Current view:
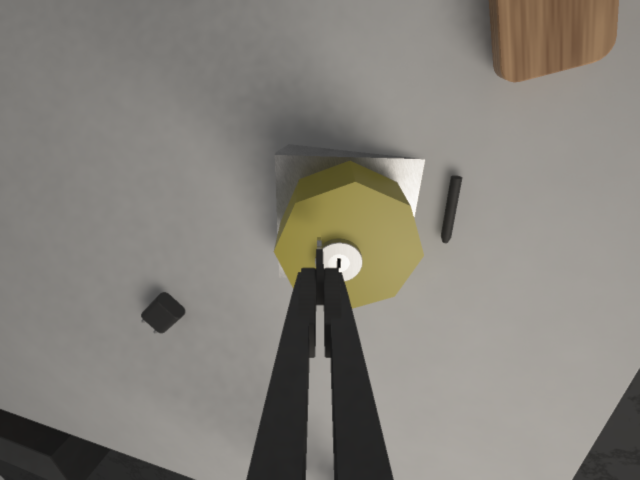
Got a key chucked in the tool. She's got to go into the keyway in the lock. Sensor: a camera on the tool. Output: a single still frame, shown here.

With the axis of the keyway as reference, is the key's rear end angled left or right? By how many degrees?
Right, 1°

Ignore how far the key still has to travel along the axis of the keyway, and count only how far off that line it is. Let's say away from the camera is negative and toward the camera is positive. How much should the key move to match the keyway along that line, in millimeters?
-23.7 mm

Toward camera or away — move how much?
23.7 mm away from the camera.
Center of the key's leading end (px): [318, 238]
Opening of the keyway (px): [338, 263]
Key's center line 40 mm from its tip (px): [319, 281]
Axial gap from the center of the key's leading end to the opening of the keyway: 8.7 mm
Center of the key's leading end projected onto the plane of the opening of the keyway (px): [318, 231]
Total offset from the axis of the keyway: 26.2 mm
